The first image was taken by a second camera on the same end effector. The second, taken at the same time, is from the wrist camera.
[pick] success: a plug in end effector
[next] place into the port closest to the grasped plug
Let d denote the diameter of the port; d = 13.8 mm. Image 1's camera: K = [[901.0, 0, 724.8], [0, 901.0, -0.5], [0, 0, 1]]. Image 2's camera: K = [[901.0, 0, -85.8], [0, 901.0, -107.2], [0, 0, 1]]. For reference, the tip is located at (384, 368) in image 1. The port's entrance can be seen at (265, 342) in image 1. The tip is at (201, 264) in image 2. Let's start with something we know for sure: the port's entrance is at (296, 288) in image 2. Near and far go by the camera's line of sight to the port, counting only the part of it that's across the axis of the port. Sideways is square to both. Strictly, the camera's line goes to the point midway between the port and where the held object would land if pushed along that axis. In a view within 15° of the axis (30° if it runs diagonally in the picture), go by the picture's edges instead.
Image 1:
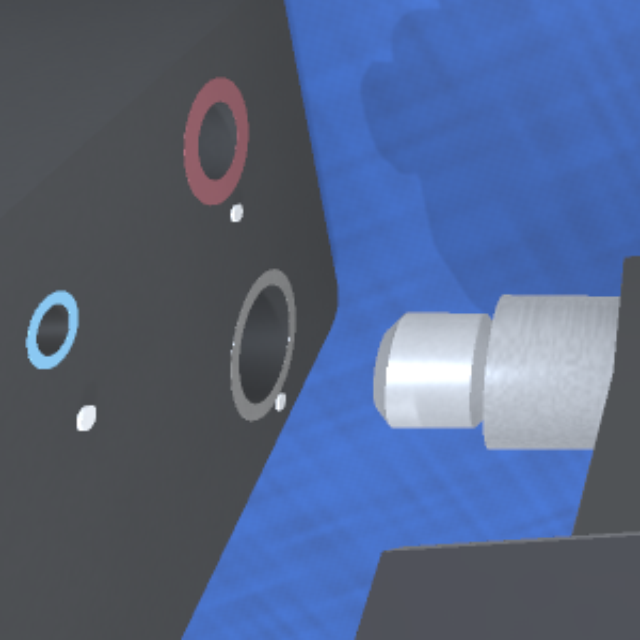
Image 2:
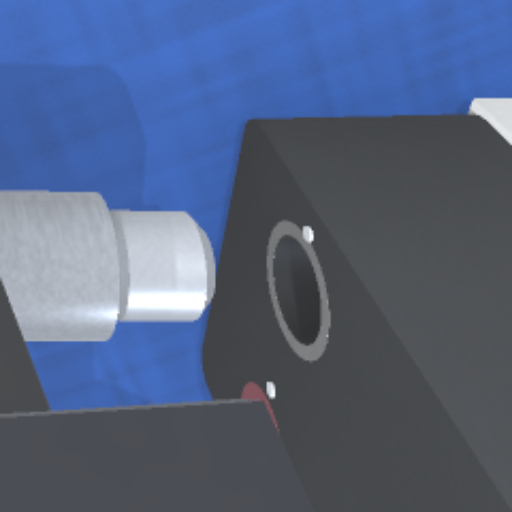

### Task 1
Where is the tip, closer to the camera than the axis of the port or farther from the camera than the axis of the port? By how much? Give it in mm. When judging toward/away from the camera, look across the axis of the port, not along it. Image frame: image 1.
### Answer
3 mm farther
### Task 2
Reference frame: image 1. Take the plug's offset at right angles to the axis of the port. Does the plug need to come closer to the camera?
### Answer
Yes.
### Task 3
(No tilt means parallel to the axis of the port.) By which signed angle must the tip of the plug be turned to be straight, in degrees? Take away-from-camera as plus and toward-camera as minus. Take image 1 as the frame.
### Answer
+2°
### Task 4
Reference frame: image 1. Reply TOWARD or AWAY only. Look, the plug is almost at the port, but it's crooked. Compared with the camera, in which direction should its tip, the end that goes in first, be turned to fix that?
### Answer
AWAY
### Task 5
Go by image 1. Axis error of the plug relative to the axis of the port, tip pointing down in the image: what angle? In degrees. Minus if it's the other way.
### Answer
-2
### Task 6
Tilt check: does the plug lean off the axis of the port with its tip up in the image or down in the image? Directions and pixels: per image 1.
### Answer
up
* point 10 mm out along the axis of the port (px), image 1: (347, 340)
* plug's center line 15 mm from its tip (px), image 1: (504, 369)
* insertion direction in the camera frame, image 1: [-1.00, 0.01, -0.06]
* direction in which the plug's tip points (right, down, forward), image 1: [-1.00, -0.04, -0.07]
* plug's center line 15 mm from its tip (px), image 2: (91, 264)
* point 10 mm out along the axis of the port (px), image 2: (224, 291)
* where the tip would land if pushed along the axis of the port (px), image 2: (302, 261)
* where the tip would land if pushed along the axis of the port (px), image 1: (272, 371)
